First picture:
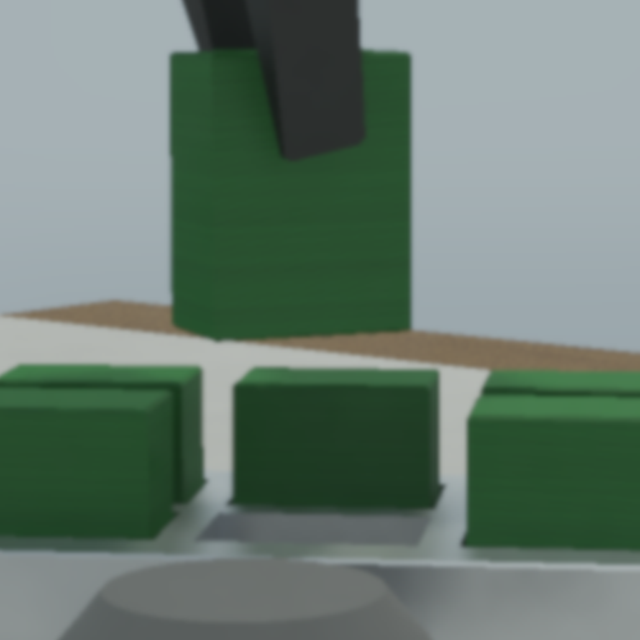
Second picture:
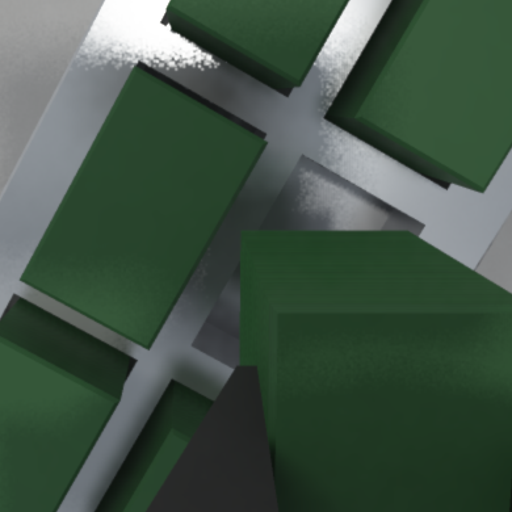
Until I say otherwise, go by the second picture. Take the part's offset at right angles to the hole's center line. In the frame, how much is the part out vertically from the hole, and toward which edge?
4 mm, toward the bottom edge
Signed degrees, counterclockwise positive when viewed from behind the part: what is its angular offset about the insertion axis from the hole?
+29
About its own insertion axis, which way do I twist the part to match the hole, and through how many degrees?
Clockwise, through 29 degrees.
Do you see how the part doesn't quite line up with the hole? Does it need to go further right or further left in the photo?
It needs to go further right.
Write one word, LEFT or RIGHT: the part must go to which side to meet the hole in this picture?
RIGHT
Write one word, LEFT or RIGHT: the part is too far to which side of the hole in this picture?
LEFT
